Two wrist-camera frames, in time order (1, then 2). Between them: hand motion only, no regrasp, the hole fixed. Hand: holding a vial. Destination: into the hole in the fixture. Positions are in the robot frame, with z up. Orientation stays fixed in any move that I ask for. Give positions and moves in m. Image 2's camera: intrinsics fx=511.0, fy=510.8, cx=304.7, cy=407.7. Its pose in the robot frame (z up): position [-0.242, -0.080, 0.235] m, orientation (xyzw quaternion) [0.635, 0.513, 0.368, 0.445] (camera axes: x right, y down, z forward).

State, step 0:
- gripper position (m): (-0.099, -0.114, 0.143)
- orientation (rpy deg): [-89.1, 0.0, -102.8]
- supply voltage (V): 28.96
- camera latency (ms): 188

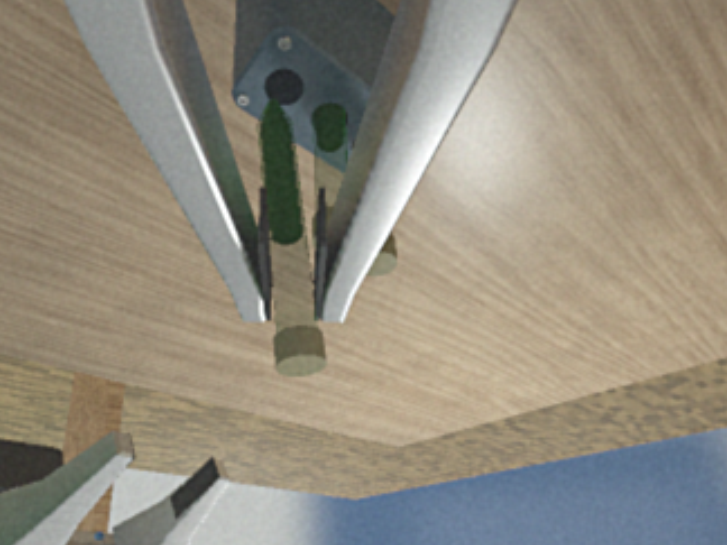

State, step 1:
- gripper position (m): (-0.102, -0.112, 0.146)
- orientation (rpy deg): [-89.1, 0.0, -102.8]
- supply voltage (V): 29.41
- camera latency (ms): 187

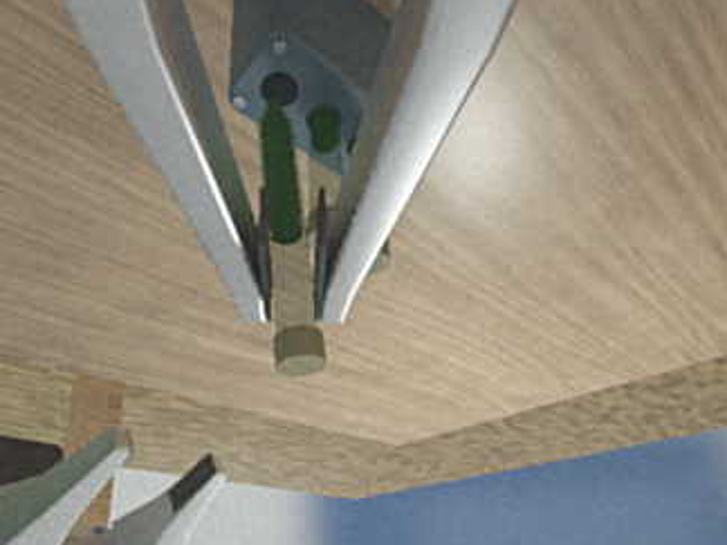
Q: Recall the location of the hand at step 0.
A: (-0.099, -0.114, 0.143)

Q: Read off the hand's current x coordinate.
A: -0.102
